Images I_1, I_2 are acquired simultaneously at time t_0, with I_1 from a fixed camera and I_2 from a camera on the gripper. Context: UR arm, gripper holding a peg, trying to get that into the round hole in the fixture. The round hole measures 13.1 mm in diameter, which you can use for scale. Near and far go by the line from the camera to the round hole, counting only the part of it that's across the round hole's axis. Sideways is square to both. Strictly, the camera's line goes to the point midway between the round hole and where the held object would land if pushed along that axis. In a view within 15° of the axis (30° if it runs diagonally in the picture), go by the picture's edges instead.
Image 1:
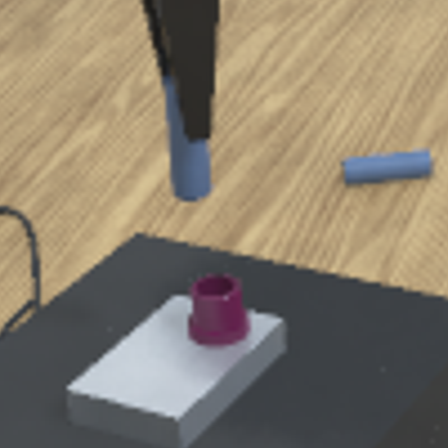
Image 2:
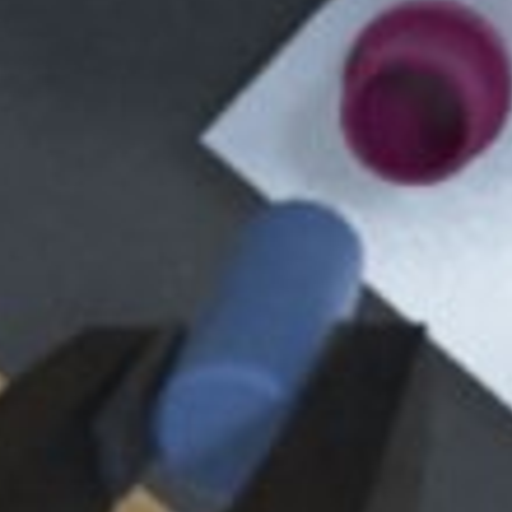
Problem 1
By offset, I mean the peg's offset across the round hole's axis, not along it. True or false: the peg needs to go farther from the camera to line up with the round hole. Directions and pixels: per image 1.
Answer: False

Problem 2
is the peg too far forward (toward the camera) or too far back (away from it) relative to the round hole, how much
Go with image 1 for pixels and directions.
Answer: too far back, 4.9 mm

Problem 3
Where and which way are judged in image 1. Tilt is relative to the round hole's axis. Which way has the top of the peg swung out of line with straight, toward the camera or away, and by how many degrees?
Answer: Toward the camera, 4°
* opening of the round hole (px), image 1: (215, 286)
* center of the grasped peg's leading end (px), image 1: (192, 192)
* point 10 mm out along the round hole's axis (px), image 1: (212, 257)
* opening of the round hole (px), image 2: (410, 121)
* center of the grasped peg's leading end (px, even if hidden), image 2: (302, 255)
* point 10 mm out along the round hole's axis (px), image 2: (394, 151)
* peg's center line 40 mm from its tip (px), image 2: (228, 437)
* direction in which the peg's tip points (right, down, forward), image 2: [-0.06, -0.41, 0.91]
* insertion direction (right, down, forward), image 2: [0.01, -0.42, 0.91]
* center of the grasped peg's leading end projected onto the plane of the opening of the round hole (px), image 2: (362, 151)
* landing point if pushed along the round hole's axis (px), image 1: (200, 280)
